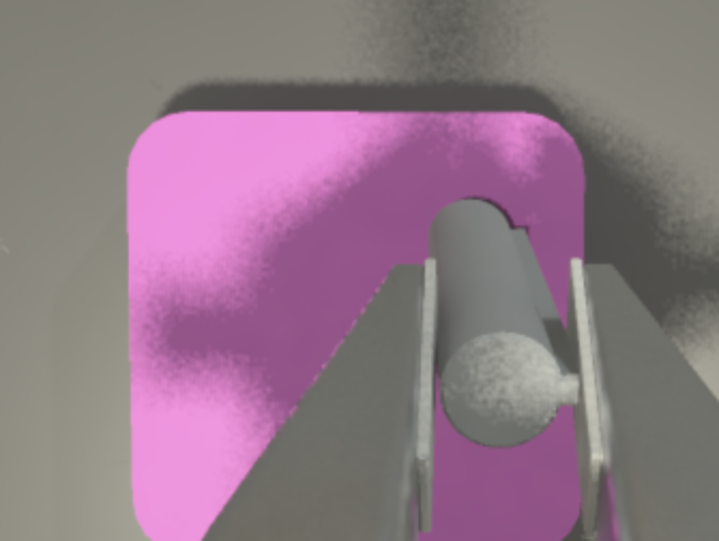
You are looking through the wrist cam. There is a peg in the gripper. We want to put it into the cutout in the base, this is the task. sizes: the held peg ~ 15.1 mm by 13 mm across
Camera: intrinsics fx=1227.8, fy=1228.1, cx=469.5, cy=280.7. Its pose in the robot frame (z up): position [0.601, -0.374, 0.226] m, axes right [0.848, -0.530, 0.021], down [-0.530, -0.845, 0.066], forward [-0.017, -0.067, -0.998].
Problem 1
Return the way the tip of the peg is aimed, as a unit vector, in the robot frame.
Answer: [0.09, 0.20, -0.98]
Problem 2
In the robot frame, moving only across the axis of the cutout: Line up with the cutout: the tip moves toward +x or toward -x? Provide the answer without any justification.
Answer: +x
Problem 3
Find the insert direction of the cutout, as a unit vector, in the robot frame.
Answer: [0.00, 0.00, -1.00]
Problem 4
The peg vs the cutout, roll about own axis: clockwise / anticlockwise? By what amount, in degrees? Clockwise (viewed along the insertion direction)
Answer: 0°
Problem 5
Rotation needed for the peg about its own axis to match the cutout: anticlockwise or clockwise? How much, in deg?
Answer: 0°
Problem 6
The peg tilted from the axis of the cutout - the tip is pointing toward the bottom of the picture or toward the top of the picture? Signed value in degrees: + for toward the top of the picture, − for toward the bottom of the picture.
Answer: 12
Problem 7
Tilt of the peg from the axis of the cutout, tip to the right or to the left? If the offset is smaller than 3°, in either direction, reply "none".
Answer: none
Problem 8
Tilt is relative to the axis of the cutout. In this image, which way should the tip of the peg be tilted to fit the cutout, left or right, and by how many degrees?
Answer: Right, 2 degrees
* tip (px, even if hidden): [469, 239]
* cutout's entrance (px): [475, 237]
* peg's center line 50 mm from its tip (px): [491, 341]
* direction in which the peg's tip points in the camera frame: [-0.05, -0.27, 0.96]
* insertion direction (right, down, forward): [-0.02, -0.07, 1.00]
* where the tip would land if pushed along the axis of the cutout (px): [467, 236]
